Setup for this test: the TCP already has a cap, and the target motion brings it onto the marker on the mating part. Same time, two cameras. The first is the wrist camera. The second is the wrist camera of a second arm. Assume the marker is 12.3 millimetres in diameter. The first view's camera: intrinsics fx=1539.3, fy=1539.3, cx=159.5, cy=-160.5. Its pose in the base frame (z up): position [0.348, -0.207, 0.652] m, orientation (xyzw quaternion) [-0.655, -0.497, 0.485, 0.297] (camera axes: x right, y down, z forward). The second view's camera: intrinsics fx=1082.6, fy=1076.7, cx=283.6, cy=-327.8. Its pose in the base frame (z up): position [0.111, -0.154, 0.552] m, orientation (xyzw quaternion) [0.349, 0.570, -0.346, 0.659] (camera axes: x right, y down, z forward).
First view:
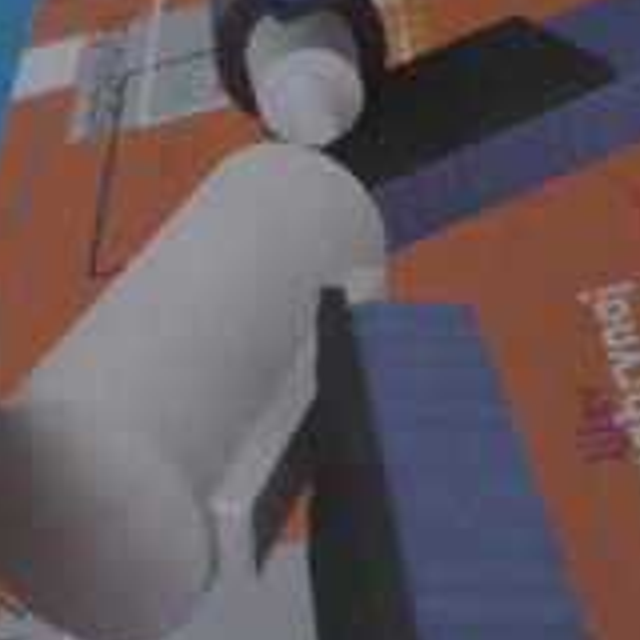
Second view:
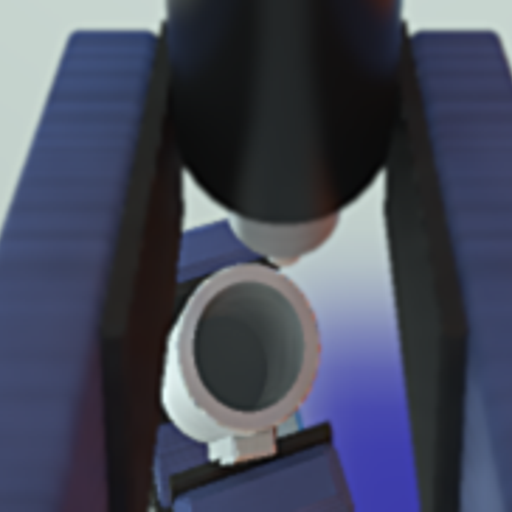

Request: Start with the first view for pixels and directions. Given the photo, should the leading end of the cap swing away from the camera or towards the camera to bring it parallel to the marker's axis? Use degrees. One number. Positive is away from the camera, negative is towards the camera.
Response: -6

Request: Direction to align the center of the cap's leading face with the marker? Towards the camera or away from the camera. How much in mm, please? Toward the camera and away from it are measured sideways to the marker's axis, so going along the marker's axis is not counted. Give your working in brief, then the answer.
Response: The first view: leading end at x=291, y=234, marker at x=317, y=130
The second view: leading end at x=249, y=344, marker at x=284, y=248
Let g be the gap along the axis, d the offset away from the first view's camera, and s the offset to the right in the first view
s ≈ -4.1 mm
In the first view it looks 8.0 mm out along the axis: 0.45 g + 0.89 d + 0.03 s = 8.0
In the second view it looks 9.8 mm out along the axis: 0.51 g - 0.09 d + 0.86 s = 9.8
Solving: g = 25.5 mm, d = -3.7 mm
Answer: away, 3.7 mm

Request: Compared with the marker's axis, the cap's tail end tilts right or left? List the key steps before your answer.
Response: Leading end at x=291, y=234
30 mm back along its center line: x=147, y=434
If it were straight, that would be at x=327, y=469
The difference has a component of 172.8 px left
At about 15.16 px/mm, that's 172.8 / 15.16 = 11.4 mm
Its tail end leans asin(11.4 / 30) = 22° that way, so its leading end points right
Answer: left
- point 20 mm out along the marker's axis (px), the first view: x=339, y=231
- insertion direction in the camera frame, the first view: [0.00, -0.26, 0.96]
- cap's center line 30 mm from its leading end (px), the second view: x=224, y=367
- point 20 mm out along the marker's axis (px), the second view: x=284, y=354
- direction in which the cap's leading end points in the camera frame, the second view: [0.14, -0.60, -0.79]
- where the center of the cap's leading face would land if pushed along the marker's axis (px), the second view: x=245, y=213
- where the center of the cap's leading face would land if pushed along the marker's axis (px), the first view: x=271, y=104

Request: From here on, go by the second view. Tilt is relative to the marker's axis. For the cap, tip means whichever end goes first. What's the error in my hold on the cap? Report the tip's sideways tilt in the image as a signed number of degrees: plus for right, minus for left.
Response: 7°

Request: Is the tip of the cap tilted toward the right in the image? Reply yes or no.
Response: yes

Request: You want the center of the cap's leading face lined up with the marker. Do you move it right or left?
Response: right

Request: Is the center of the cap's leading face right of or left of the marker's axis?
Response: left
